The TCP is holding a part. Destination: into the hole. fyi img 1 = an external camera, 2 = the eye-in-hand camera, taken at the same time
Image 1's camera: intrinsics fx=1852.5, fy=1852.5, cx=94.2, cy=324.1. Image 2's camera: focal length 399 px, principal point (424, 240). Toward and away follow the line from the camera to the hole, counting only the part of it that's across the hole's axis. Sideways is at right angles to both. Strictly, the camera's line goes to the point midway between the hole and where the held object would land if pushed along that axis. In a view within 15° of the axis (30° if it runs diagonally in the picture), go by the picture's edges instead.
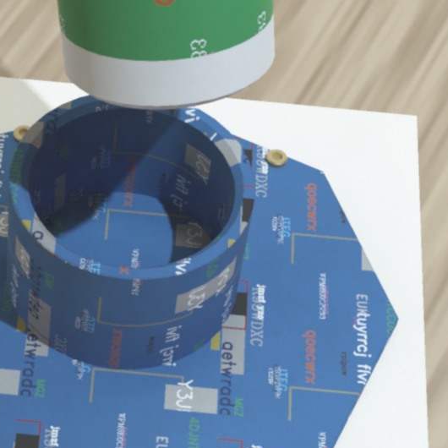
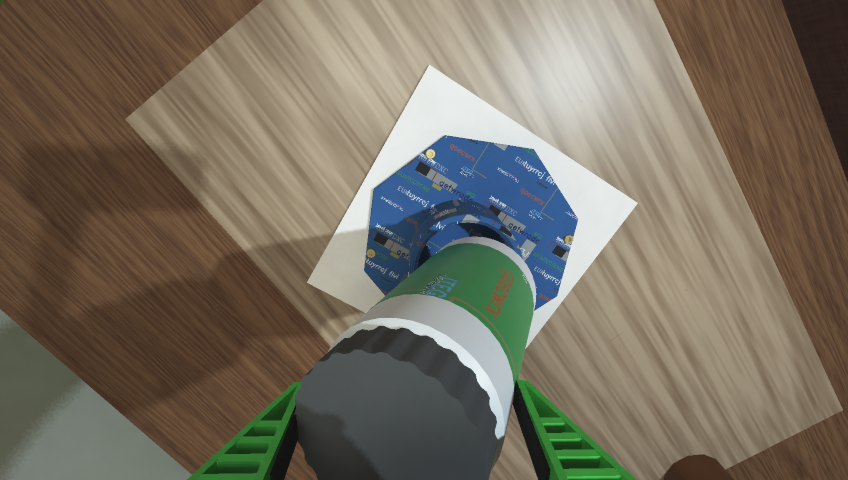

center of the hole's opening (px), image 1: (132, 180)
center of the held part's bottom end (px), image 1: (169, 64)
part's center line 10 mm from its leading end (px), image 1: (166, 27)
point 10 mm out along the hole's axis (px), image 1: (135, 155)
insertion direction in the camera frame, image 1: [-0.05, 0.58, 0.81]
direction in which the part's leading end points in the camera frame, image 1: [0.08, 0.83, 0.55]
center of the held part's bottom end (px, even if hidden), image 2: (478, 289)
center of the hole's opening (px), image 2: (466, 270)
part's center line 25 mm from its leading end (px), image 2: (465, 311)
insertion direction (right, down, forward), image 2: [-0.03, -0.30, 0.95]
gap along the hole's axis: 42 mm
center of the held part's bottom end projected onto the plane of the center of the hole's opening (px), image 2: (467, 259)
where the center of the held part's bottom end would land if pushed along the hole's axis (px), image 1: (155, 173)
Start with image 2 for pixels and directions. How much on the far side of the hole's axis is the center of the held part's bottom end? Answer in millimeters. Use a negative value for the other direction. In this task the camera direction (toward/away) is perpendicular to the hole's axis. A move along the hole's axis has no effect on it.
-6
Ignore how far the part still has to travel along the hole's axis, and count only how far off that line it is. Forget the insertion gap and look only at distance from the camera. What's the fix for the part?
Move it away from the camera.
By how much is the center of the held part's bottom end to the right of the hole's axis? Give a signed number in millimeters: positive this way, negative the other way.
3
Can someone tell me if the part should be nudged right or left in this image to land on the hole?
It should be nudged left.
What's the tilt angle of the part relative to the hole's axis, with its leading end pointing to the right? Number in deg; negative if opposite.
19
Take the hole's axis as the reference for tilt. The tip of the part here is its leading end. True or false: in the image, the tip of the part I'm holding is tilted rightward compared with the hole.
True
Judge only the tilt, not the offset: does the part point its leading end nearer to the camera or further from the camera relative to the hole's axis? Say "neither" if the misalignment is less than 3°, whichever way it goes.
further
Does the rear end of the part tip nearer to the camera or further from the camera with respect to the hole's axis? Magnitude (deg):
nearer, 10°
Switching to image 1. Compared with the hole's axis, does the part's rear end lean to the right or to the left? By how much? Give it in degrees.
left, 9°
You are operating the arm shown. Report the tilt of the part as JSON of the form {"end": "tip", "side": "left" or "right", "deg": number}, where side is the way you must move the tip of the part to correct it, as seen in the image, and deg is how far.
{"end": "tip", "side": "left", "deg": 9}
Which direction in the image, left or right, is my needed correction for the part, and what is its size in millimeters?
Left, 6 mm
